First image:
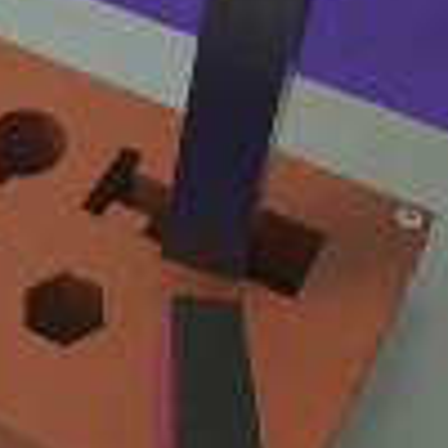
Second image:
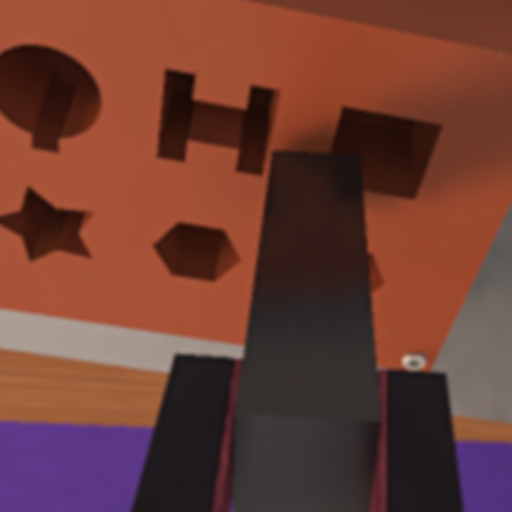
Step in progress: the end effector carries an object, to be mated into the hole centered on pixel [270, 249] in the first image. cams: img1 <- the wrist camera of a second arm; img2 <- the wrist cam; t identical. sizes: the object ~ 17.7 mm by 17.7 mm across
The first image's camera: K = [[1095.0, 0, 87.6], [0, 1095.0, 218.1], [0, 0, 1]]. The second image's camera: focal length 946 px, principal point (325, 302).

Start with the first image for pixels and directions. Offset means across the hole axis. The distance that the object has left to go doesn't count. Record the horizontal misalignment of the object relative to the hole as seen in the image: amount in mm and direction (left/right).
13.9 mm left

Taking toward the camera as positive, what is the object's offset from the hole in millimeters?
5.3 mm

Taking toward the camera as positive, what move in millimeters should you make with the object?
-5.3 mm

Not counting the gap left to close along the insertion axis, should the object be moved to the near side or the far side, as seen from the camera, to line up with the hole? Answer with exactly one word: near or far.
far

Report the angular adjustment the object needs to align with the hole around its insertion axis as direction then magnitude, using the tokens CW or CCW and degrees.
CW 8

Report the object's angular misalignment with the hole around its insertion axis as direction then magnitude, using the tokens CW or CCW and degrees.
CCW 8

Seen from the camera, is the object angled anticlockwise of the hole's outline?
Yes

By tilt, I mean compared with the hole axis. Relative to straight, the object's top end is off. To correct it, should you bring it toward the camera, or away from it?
toward

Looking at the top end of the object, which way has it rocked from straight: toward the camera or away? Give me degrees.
Away from the camera, 17°

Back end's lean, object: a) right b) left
a

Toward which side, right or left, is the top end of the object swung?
right
